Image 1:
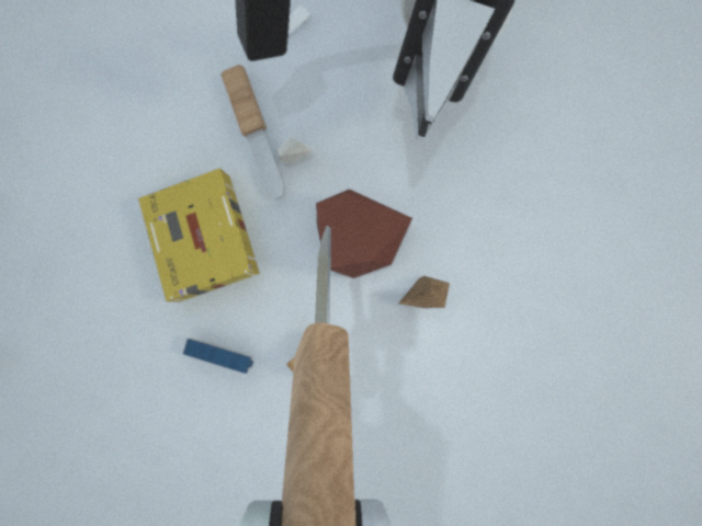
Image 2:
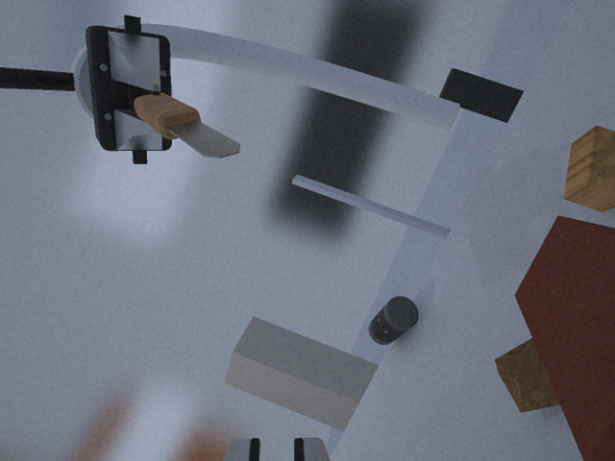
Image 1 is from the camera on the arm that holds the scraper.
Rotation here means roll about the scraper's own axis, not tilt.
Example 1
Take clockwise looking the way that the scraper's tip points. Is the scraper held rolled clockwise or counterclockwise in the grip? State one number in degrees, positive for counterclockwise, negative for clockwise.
-15

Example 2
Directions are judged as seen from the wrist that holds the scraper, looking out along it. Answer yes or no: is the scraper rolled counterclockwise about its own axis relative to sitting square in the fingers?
No
